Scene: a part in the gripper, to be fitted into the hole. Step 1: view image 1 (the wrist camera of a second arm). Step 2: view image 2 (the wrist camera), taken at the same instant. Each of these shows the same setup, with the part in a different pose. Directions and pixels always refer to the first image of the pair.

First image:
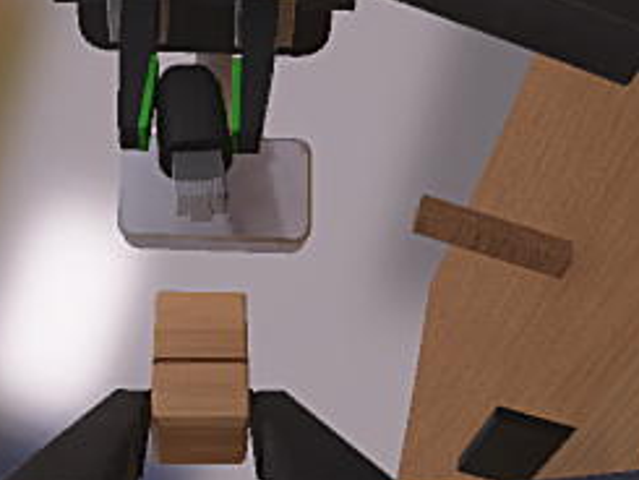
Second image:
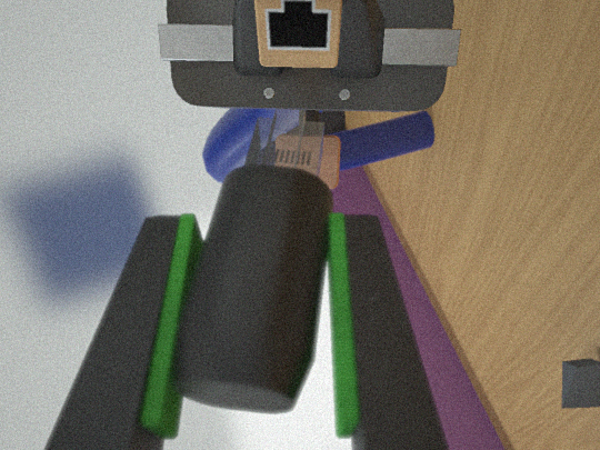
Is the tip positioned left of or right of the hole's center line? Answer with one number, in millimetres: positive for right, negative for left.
0
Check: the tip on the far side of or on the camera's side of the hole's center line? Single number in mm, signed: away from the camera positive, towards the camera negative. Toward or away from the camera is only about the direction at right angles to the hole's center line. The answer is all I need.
-3
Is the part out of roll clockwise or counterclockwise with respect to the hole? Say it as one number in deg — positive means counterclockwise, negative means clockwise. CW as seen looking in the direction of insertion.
0
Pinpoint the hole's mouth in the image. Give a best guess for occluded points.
(200, 317)
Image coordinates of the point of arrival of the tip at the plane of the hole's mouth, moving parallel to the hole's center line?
(200, 307)

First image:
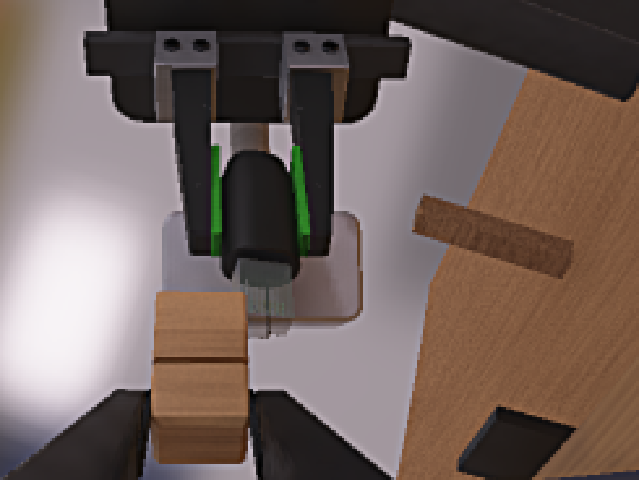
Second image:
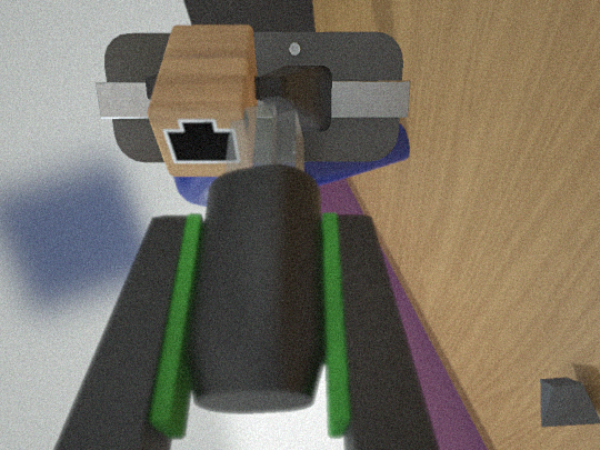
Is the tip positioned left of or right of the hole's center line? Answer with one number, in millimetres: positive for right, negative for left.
13
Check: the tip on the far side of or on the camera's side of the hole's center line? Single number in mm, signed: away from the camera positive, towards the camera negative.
7
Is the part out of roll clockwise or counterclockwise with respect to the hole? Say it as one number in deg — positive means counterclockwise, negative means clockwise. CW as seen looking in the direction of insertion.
12
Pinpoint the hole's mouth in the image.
(200, 317)
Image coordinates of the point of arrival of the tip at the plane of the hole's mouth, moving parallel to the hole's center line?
(264, 337)

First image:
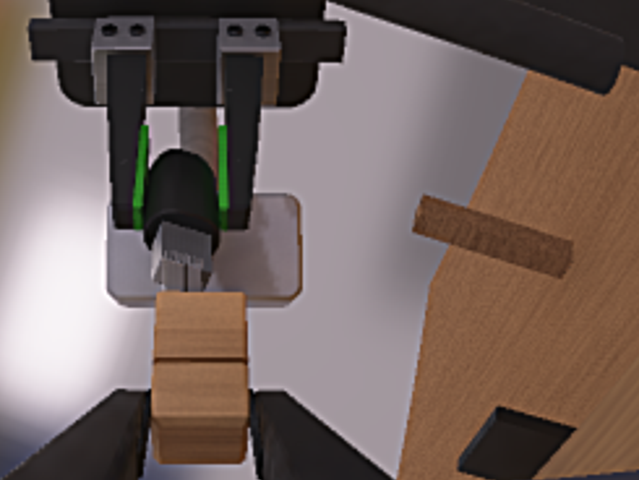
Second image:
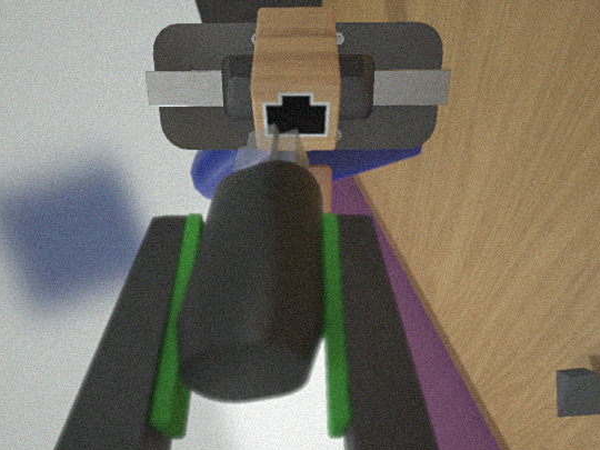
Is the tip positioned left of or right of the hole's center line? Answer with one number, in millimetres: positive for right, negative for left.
-4
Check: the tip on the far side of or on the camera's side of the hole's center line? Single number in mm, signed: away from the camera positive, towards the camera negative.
2
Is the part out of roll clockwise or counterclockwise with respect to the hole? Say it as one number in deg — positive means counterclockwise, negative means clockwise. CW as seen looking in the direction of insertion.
20
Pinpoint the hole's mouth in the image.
(200, 317)
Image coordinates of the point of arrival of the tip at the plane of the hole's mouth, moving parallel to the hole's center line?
(180, 323)
